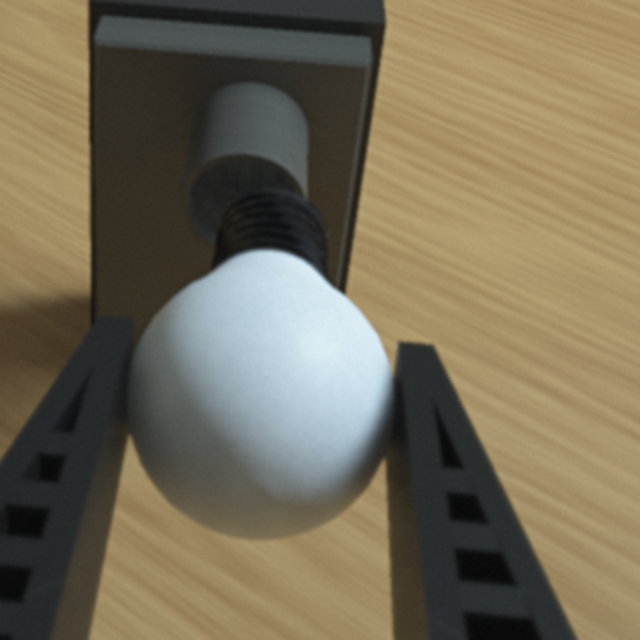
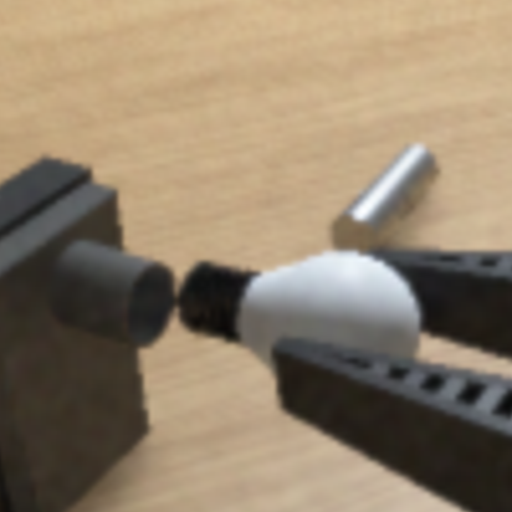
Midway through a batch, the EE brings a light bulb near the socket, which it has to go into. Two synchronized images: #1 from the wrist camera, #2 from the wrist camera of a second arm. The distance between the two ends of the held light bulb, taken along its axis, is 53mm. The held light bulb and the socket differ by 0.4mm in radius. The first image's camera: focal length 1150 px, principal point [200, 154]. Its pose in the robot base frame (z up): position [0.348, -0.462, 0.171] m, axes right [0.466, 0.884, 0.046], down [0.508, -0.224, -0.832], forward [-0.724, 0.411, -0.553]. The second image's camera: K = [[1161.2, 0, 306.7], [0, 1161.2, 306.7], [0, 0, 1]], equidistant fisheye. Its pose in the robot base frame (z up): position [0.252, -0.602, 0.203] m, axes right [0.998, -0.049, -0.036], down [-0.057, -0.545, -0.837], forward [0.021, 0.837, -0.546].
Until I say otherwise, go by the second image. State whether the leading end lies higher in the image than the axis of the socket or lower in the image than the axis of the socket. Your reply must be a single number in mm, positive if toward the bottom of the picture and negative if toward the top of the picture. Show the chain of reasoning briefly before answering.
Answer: Leading end at [197, 296], socket at [150, 306]
Gap along the axis ≈ 9.8 mm
Pushed straight in, it lands at [162, 285]
Its miss has a component of 22.7 px toward the top of the picture
Scale that way ≈ 4.41 px/mm
Offset = 22.7 / 4.41 = 5.1 mm
Answer: -5.1

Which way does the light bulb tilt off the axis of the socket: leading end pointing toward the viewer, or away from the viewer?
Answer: Away

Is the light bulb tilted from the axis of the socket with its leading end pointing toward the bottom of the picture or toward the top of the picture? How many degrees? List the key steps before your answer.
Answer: Leading end at [197, 296]
50 mm back along its center line: [397, 345]
If it were straight, that would be at [398, 355]
The difference has a component of 9.0 px toward the top of the picture
At about 4.91 px/mm, that's 9.0 / 4.91 = 1.8 mm
Its back end leans asin(1.8 / 50) = 2° that way, so its leading end points toward the bottom of the picture
Answer: Down, 2°

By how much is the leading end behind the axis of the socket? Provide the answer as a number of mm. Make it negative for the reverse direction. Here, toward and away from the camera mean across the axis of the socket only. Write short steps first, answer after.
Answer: The second image: leading end at [197, 296], socket at [150, 306]
The first image: leading end at [272, 233], socket at [242, 206]
Let g be the gap along the axis, d the offset away from the second image's camera, and s the offset downward in the second image
s ≈ -5.1 mm
In the second image it looks 9.3 mm out along the axis: 0.84 g + 0.55 d + 0.01 s = 9.3
In the first image it looks 4.9 mm across the axis (right is positive): 0.78 d - 0.62 s = 4.9
Solving: g = 9.7 mm, d = 2.2 mm
Answer: +2.2
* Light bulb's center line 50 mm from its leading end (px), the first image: [253, 477]
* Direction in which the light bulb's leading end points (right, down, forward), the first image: [0.10, -0.50, 0.86]
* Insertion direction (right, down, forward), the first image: [0.09, -0.55, 0.83]
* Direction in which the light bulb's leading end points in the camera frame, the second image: [-0.86, -0.20, 0.48]
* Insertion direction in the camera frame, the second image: [-0.87, -0.25, 0.43]
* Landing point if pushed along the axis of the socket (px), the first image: [274, 195]

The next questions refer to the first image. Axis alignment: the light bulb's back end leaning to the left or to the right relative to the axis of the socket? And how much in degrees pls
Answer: Left, 1°

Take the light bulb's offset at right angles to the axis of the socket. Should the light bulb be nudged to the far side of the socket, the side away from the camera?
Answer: Yes

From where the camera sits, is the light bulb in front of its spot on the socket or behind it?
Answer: in front
